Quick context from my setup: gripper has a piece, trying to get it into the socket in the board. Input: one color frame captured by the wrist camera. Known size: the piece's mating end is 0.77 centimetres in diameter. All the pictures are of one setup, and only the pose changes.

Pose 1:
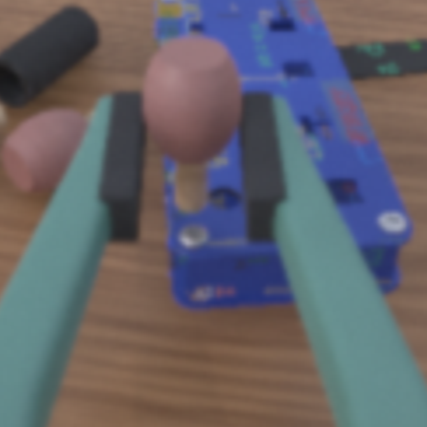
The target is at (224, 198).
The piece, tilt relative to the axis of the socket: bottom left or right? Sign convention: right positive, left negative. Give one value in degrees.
0
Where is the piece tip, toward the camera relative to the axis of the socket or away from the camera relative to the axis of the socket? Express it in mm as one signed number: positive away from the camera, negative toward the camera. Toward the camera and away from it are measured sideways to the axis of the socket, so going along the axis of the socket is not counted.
-8
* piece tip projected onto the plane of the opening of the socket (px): (191, 217)

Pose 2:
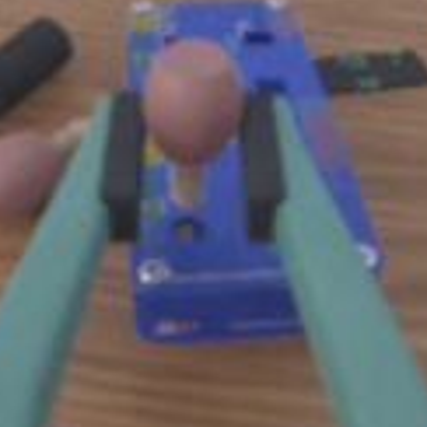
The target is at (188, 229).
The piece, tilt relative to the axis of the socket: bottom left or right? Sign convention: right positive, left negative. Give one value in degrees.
-2
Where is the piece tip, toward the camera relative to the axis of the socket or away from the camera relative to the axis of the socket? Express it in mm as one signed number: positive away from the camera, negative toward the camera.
+5
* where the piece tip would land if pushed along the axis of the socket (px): (188, 216)

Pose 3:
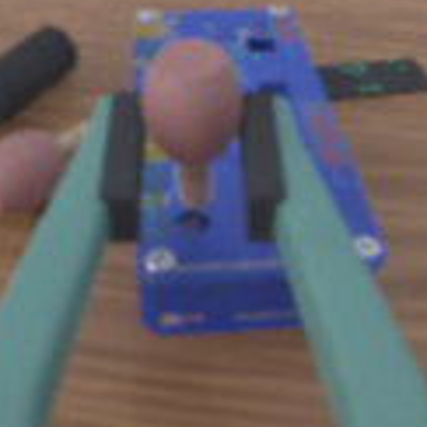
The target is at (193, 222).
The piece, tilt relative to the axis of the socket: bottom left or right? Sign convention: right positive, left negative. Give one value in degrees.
+1
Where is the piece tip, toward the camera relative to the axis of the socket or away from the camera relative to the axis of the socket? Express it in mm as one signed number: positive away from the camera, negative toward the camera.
+1
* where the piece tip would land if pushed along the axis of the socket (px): (195, 218)

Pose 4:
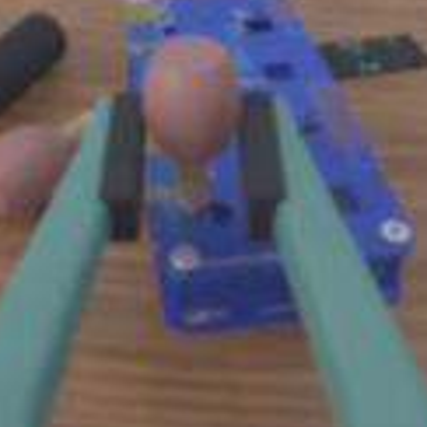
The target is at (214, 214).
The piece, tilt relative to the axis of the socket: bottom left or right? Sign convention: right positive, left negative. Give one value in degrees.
0
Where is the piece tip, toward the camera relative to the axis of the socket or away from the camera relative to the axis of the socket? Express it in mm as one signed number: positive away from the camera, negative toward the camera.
+4
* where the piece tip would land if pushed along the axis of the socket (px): (192, 202)

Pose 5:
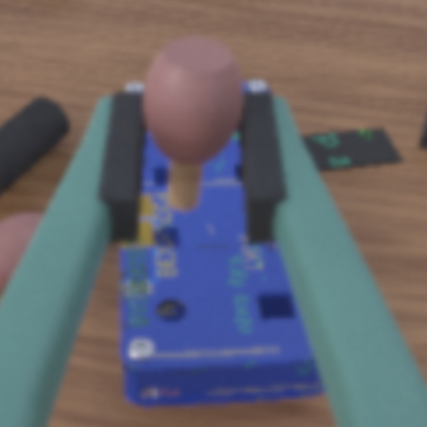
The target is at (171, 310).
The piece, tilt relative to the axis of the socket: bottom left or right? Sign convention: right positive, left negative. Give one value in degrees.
-3
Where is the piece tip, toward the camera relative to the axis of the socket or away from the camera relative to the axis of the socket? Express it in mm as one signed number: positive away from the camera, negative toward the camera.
-4
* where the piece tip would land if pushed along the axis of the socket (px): (181, 320)

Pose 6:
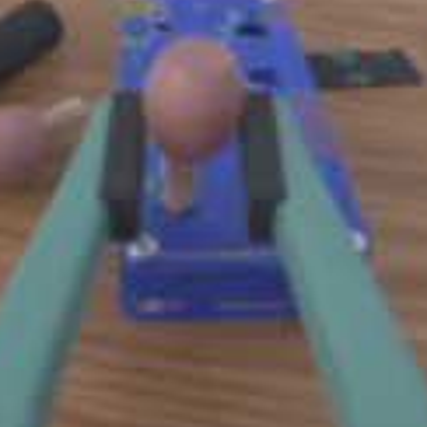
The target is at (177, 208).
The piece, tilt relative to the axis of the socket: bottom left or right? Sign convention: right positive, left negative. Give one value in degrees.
-4
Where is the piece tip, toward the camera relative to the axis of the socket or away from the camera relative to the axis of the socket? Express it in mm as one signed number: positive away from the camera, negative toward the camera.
0
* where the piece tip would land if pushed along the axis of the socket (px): (177, 208)

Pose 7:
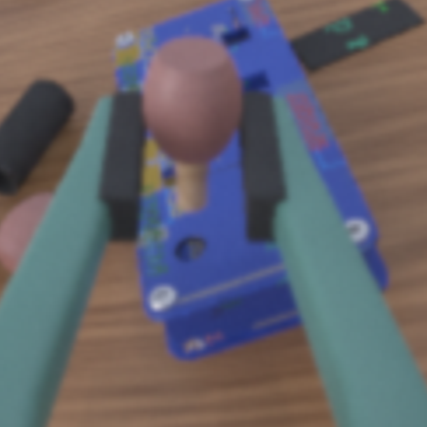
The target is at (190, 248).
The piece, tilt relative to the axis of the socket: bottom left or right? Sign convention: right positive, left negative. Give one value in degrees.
-18
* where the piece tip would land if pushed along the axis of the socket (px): (211, 243)

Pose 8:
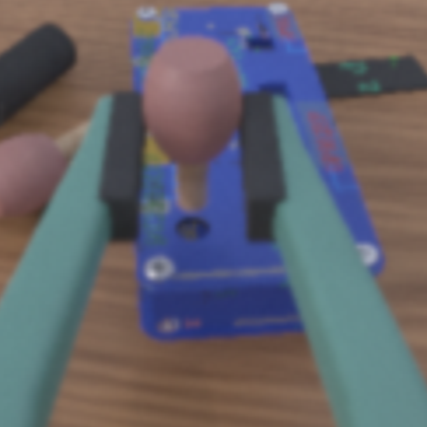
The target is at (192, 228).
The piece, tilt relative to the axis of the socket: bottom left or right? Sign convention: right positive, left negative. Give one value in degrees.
0
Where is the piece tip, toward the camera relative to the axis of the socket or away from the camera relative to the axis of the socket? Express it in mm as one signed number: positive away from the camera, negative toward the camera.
0
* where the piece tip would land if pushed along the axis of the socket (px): (192, 228)
